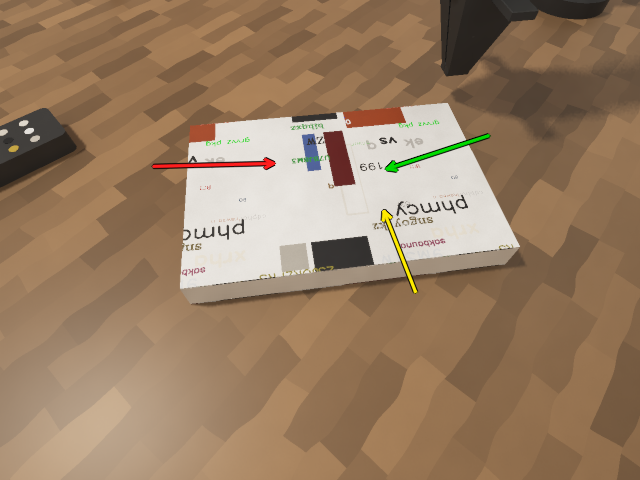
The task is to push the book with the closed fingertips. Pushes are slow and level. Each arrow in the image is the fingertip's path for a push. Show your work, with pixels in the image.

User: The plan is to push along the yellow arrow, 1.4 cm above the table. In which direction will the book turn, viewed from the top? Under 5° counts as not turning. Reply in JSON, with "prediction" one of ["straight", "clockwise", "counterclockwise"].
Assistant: Center of mass: (336, 190)
Path: (415, 291) to (384, 211)
Looking along the push, its line passes 2.7 cm right of the center of mass.
Pushing on the right turns it counterclockwise.
Answer: {"prediction": "counterclockwise"}
